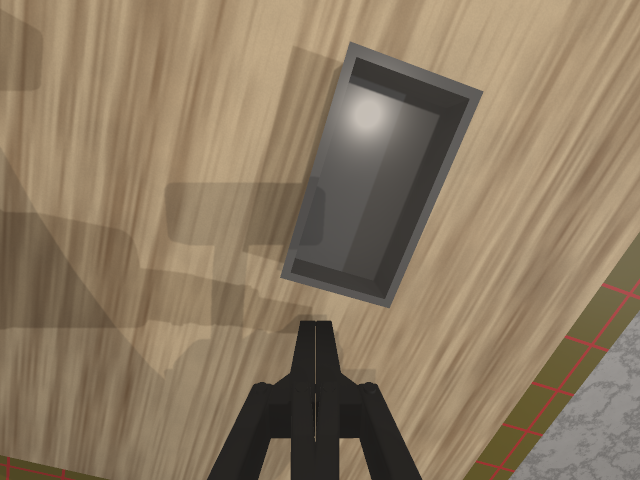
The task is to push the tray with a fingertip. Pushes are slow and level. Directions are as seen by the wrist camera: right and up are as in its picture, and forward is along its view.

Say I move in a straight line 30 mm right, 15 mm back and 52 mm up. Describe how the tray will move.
It slides, and turns counterclockwise by about 15° (seen from above).

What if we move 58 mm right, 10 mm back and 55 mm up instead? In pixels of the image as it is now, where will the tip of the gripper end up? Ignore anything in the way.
(428, 235)

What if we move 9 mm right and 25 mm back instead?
(335, 353)

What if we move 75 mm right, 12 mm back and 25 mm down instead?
(461, 392)
